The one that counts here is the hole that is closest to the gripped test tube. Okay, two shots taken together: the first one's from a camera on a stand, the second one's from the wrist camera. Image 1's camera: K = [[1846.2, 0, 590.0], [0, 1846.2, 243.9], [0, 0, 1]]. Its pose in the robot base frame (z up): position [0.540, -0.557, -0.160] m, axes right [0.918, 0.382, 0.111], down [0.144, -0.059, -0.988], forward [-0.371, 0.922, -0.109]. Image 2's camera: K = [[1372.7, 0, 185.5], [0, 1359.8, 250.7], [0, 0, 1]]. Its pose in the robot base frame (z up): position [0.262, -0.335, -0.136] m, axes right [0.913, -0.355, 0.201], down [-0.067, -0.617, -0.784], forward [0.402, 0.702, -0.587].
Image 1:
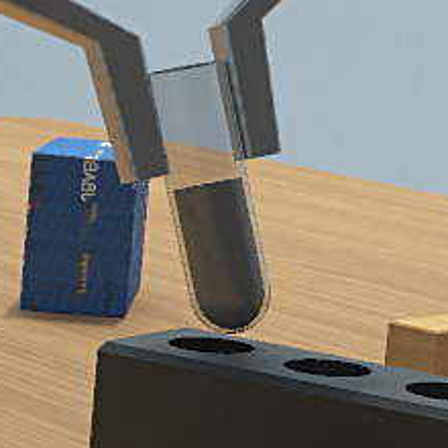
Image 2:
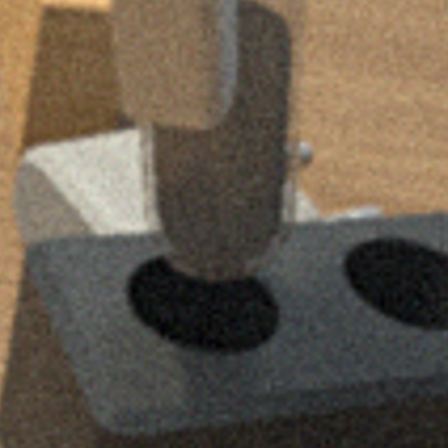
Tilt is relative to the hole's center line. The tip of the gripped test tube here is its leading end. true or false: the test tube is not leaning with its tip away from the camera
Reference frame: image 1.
true
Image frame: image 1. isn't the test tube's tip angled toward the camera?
yes
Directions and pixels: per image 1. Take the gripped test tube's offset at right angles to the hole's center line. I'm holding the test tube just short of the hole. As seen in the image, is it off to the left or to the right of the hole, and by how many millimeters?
To the right, 5.3 mm
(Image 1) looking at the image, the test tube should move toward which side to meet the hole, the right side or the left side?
the left side
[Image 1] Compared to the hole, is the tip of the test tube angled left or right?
Right.
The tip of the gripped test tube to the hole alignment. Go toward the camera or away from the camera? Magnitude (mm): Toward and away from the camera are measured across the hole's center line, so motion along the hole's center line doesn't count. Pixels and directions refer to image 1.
2.0 mm toward
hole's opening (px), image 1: (211, 345)
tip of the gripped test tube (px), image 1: (238, 332)
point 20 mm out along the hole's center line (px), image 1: (220, 251)
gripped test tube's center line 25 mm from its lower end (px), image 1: (214, 216)
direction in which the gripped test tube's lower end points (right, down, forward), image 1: [0.19, 0.98, 0.09]
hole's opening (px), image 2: (203, 301)
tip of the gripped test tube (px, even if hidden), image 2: (220, 255)
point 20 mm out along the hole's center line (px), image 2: (243, 157)
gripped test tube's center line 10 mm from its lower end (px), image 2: (220, 194)
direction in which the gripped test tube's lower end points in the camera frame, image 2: [0.03, 0.67, 0.74]
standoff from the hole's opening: 2.9 mm
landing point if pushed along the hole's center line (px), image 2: (215, 273)
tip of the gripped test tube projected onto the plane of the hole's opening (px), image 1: (237, 345)
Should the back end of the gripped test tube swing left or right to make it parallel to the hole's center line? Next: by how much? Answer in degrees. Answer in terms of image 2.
10.7° right
